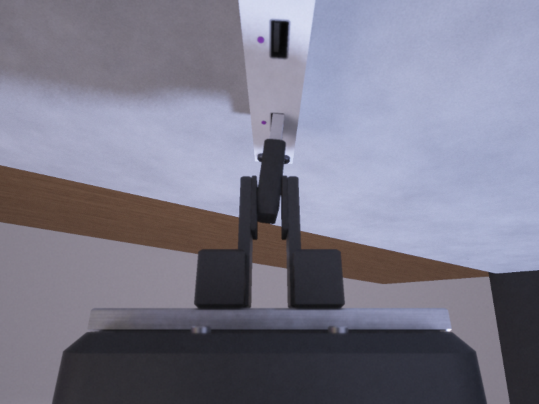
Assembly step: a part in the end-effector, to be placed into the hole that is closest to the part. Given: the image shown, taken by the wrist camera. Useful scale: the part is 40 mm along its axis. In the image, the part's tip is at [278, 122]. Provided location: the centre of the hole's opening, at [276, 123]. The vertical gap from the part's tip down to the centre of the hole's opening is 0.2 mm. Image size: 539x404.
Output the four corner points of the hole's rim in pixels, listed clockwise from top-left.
[270, 113], [283, 113], [282, 132], [270, 131]
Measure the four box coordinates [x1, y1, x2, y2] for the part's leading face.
[272, 112, 284, 131]
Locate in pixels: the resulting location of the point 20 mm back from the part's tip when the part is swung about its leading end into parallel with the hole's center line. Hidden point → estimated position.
[274, 167]
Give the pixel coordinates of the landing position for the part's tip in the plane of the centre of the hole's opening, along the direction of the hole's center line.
[278, 122]
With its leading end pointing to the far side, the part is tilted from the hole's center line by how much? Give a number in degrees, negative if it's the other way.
0
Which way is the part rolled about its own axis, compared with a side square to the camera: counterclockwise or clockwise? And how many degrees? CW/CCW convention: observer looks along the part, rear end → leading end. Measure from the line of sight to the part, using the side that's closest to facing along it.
3° counterclockwise
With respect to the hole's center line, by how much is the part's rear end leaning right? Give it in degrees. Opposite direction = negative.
-2
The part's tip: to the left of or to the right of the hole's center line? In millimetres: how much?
1 mm right
